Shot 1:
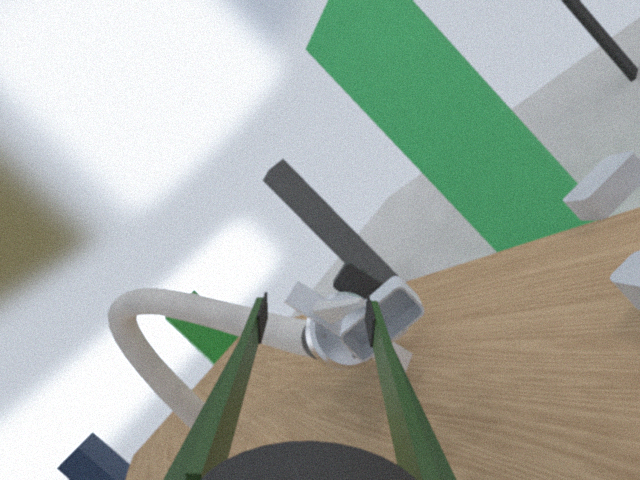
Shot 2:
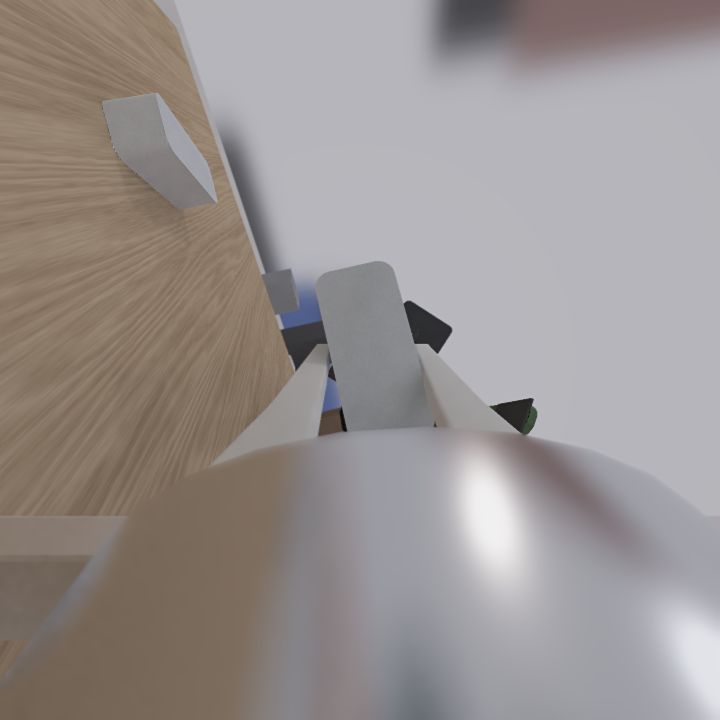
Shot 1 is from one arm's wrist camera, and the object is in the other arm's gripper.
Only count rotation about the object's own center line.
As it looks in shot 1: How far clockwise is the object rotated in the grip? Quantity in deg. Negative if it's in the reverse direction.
13.4
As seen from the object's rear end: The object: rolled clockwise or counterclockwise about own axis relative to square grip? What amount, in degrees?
13.4° counterclockwise
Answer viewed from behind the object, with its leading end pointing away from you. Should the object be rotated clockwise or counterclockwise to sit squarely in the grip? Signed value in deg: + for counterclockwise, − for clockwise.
-13.4
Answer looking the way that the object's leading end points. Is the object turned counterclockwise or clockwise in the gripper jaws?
Counterclockwise
